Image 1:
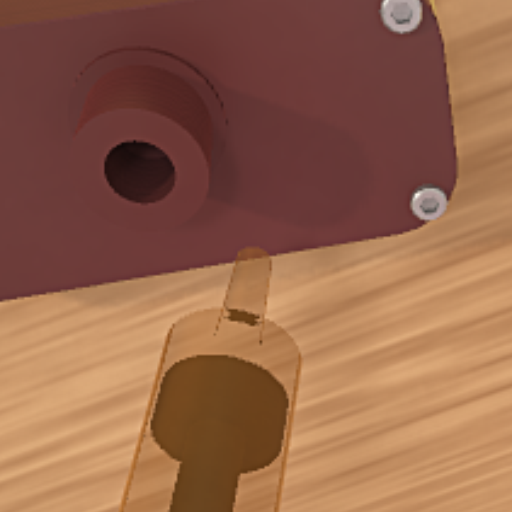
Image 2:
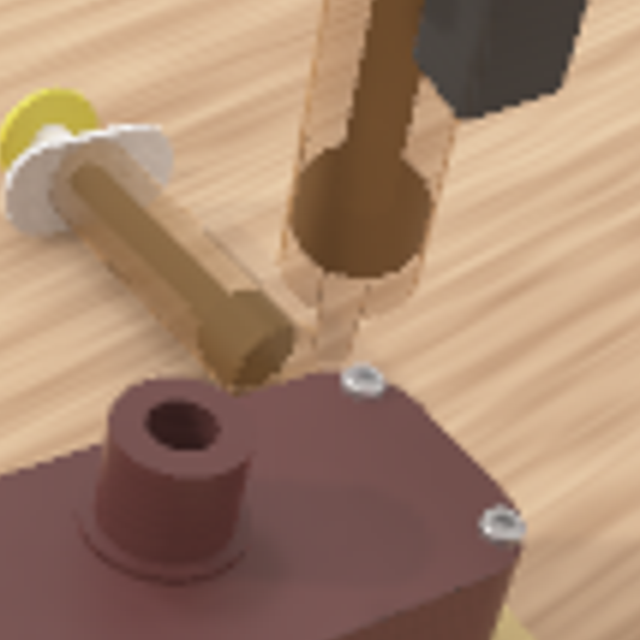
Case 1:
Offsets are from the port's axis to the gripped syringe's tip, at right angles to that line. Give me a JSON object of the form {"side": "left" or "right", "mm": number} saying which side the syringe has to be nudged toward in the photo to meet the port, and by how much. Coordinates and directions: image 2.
{"side": "left", "mm": 15.3}
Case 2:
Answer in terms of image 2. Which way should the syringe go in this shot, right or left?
It should go left.
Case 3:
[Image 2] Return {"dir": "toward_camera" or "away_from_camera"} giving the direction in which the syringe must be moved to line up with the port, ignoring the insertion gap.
{"dir": "toward_camera"}
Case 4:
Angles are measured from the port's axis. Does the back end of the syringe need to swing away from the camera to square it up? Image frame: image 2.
Yes
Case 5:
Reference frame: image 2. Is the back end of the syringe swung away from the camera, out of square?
No
